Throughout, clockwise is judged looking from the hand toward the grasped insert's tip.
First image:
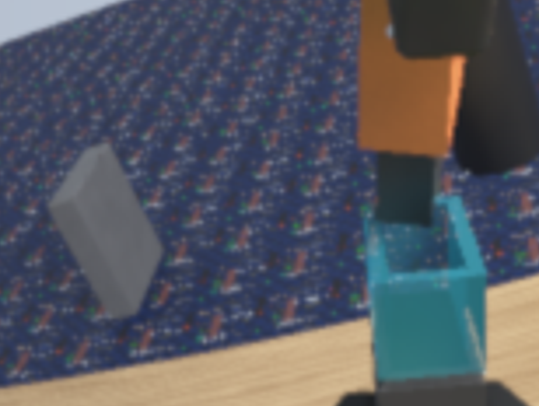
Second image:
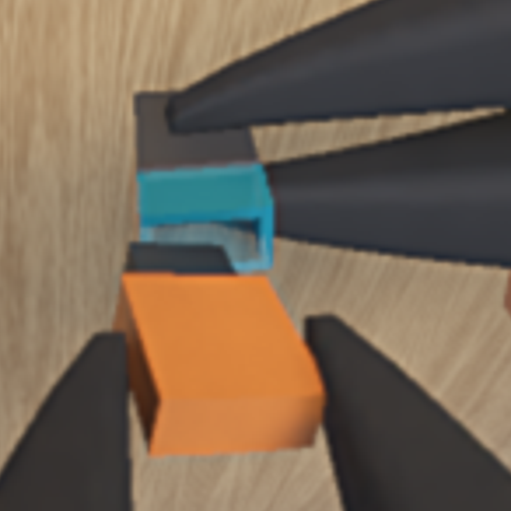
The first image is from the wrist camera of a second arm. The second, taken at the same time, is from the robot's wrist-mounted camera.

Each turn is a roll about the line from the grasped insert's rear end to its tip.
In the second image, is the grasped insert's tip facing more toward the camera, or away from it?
away
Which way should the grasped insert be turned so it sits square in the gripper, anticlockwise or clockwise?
anticlockwise
